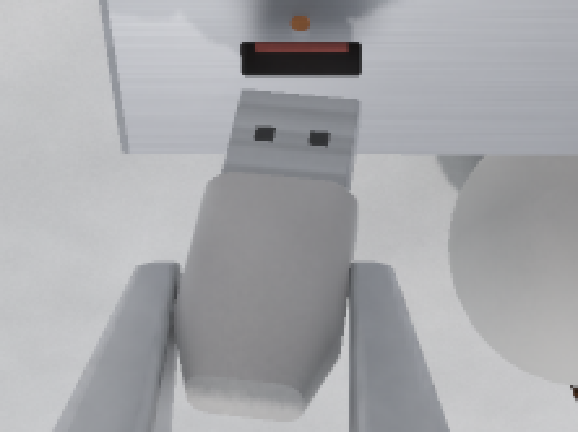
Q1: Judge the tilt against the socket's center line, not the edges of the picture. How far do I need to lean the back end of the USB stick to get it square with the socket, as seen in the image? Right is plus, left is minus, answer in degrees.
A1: 6.8°

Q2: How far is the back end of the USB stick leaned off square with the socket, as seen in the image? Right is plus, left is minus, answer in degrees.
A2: -6.8°
